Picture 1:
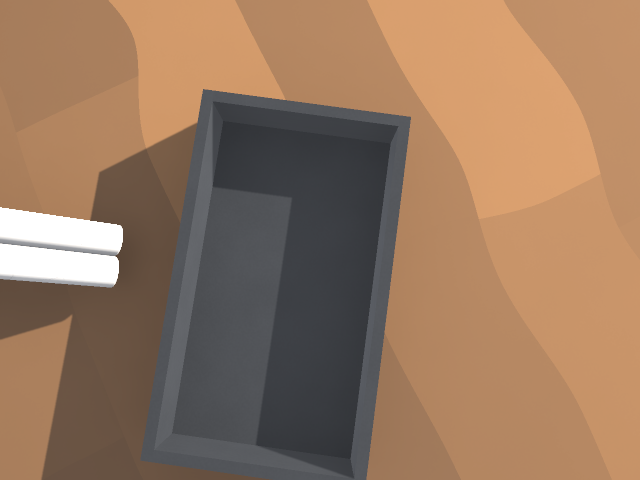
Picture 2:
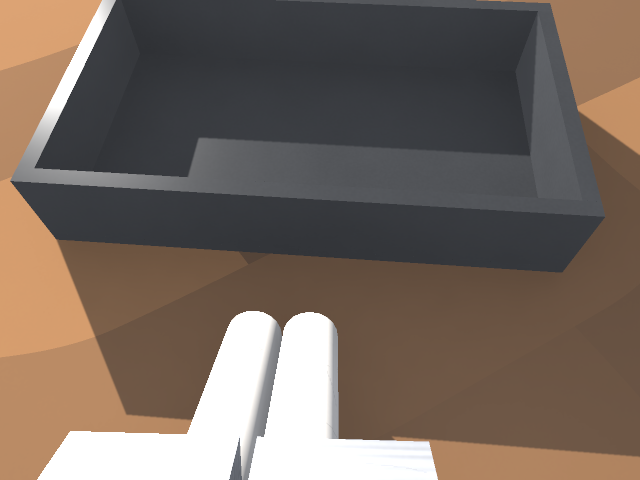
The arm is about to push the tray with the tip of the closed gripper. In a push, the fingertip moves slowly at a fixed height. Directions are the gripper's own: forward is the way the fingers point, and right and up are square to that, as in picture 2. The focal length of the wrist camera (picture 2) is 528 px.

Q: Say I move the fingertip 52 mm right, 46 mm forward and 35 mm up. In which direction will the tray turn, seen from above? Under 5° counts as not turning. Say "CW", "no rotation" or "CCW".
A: CCW

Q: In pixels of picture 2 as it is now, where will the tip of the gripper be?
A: (488, 147)
